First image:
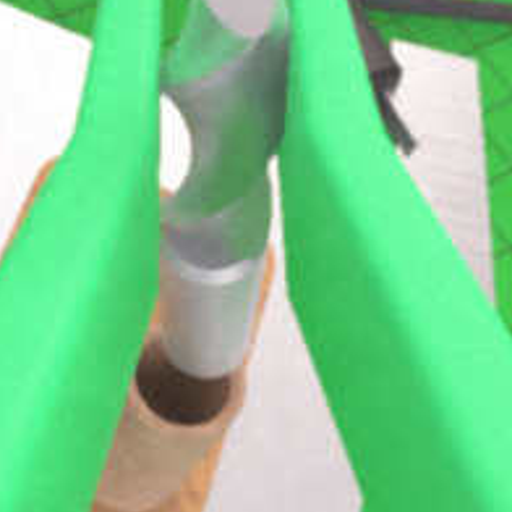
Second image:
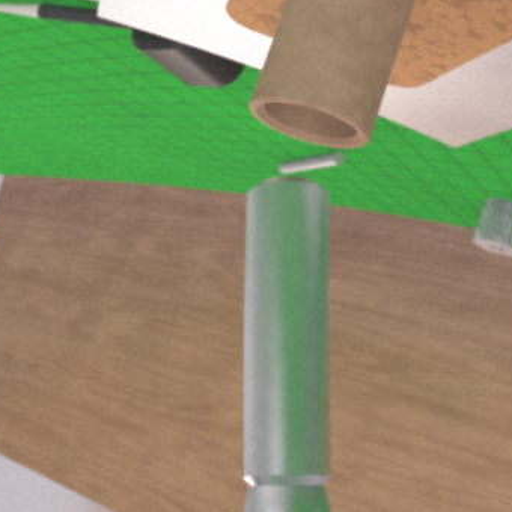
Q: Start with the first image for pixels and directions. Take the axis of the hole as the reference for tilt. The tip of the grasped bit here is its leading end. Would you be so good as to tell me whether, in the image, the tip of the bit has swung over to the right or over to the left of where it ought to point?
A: It has swung 16° over to the right.
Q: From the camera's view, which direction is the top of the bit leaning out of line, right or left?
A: Left
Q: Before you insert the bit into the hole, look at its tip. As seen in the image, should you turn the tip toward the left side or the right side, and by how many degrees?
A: The left side, 16 degrees
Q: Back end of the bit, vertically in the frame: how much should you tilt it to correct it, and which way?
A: 11°, up
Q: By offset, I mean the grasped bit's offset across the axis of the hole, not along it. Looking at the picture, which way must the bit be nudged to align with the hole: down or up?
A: Down
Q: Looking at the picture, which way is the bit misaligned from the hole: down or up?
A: Up
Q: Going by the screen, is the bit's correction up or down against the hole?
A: The correction is down on the screen.
